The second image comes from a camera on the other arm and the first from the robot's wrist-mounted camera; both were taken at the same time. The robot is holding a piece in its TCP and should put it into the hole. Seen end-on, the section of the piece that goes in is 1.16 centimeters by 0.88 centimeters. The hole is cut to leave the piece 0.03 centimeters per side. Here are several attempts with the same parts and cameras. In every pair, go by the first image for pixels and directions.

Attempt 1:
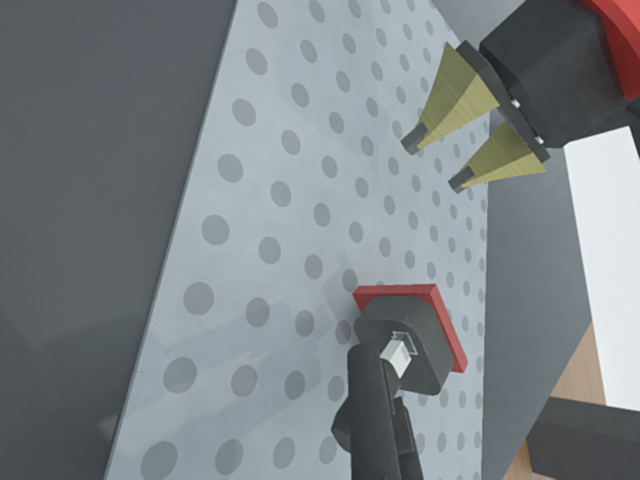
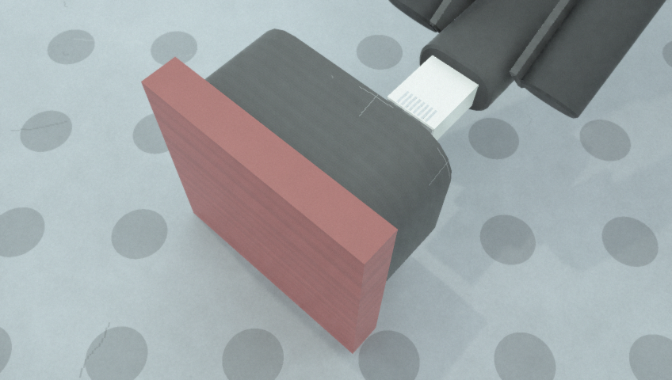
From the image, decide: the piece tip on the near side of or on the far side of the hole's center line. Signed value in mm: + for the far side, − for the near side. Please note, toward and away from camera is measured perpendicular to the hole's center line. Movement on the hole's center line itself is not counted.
0.0
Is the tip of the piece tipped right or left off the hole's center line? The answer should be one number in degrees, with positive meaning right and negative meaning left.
0
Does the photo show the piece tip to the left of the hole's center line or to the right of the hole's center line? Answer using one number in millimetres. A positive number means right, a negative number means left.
0.0
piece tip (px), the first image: (401, 349)
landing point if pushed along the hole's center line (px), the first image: (405, 342)
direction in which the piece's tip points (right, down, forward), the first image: [0.58, -0.51, 0.64]

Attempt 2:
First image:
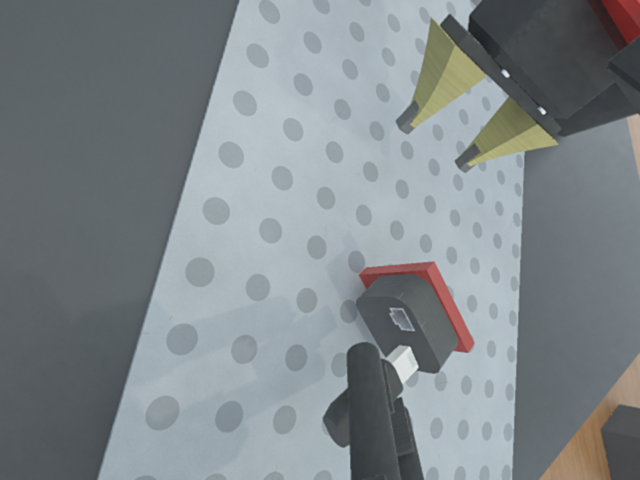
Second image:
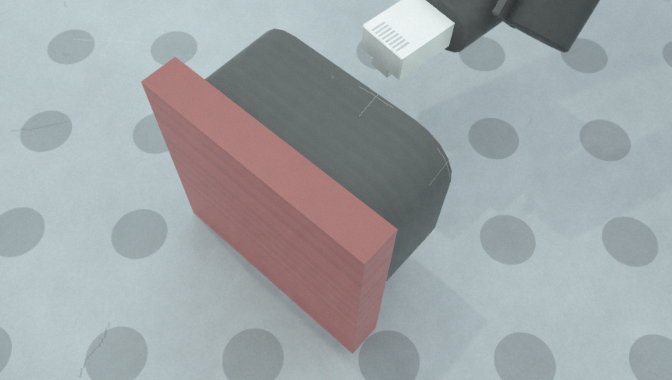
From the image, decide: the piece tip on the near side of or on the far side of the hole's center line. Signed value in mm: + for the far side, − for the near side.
4.3
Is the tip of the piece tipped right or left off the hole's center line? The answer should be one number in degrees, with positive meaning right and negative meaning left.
6
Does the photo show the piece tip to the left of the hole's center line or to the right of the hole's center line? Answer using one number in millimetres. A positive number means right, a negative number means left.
13.3
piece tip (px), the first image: (409, 356)
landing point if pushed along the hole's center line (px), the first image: (420, 340)
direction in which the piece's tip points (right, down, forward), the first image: [0.71, -0.41, 0.57]

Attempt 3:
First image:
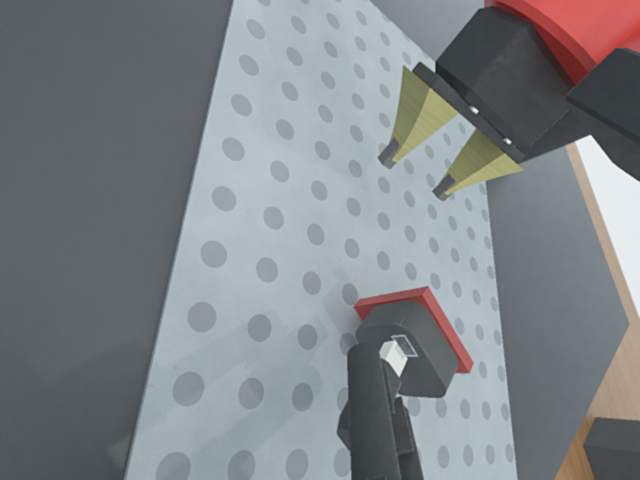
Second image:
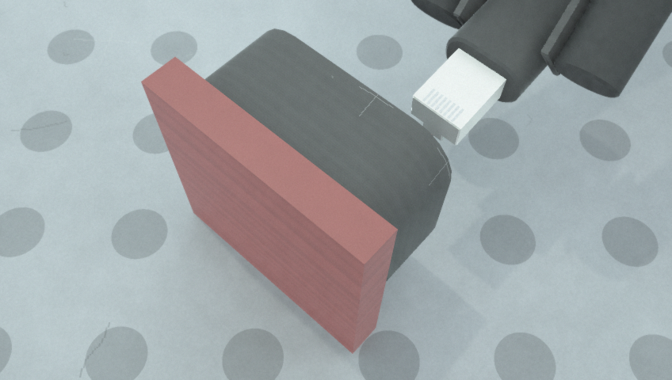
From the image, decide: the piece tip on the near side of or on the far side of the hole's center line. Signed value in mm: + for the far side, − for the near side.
-3.3
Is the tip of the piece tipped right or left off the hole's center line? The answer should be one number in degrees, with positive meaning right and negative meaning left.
-4
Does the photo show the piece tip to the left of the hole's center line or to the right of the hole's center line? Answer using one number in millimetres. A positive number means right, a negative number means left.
-2.4
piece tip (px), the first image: (395, 350)
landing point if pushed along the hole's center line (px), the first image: (402, 339)
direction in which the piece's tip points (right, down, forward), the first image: [0.48, -0.47, 0.74]

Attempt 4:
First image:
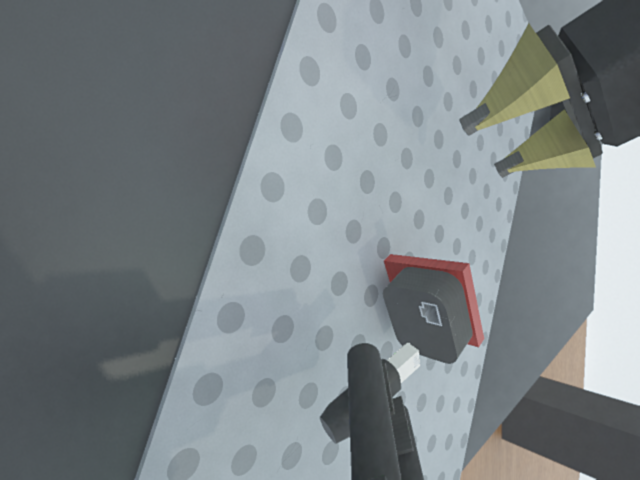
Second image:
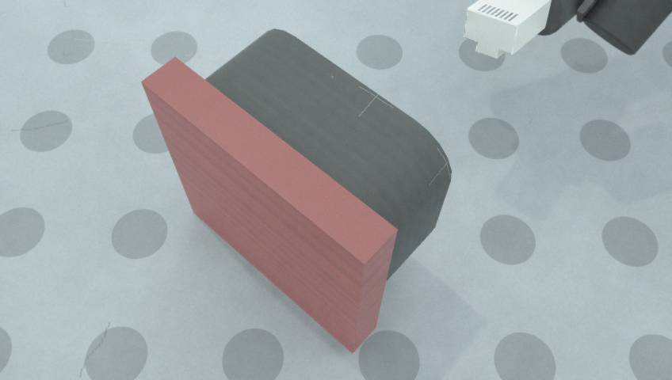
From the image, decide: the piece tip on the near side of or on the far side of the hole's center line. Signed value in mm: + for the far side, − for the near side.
-4.2
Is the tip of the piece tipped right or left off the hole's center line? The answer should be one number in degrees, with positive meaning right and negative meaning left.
10
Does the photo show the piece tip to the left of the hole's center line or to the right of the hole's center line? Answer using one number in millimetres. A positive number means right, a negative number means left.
5.0
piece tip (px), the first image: (414, 354)
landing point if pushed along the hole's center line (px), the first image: (442, 315)
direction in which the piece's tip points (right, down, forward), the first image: [0.78, -0.49, 0.39]

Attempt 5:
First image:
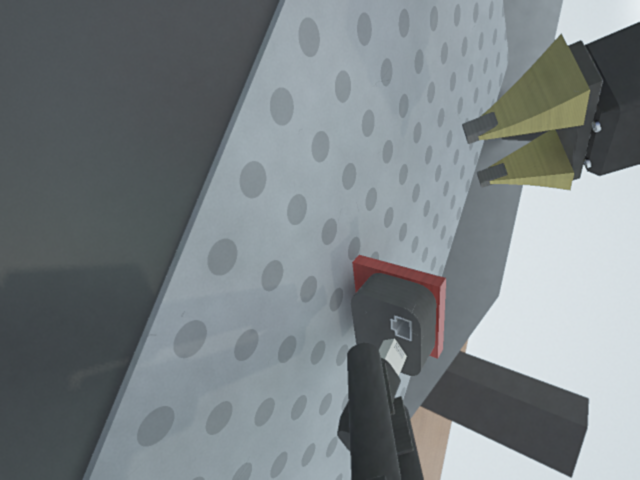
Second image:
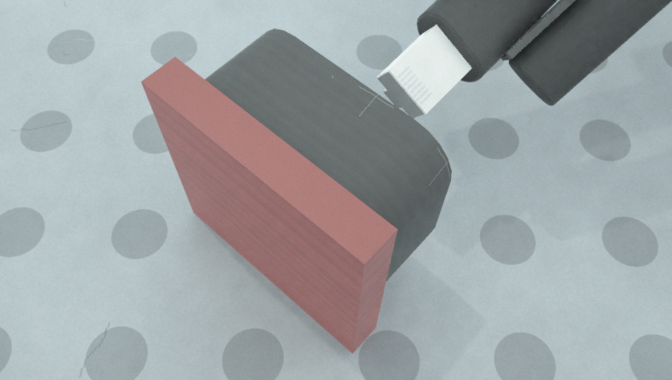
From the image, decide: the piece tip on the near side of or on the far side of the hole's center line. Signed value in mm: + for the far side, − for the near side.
5.1
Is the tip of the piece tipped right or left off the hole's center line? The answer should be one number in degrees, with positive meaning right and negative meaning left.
-6
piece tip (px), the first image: (395, 348)
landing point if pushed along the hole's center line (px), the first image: (403, 335)
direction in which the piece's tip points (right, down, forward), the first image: [0.47, -0.51, 0.72]
